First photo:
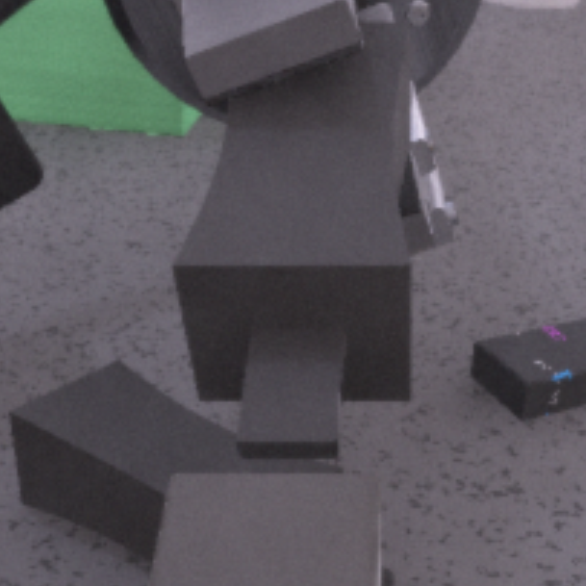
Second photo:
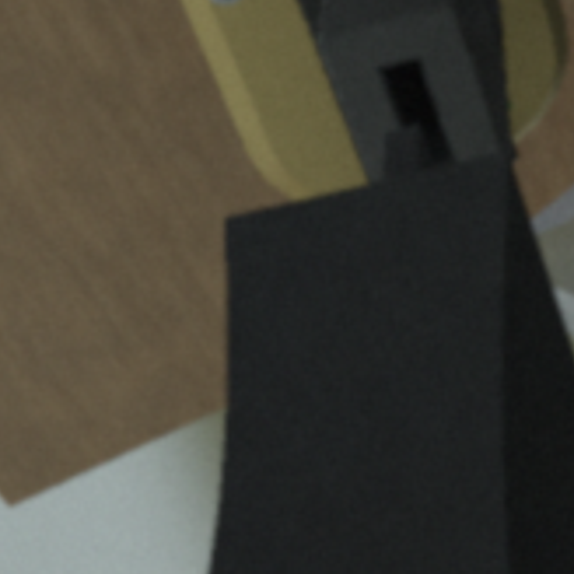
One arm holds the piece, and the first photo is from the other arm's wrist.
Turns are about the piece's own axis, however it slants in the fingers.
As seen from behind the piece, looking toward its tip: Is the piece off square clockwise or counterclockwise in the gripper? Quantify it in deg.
17° counterclockwise

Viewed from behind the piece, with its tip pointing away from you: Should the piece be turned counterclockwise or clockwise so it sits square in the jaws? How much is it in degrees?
17° clockwise

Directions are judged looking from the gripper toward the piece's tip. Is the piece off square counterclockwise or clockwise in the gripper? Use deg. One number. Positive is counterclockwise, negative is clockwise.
+17

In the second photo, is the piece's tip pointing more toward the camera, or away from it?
away

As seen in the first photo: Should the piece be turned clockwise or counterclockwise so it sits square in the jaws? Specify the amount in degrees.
17° counterclockwise
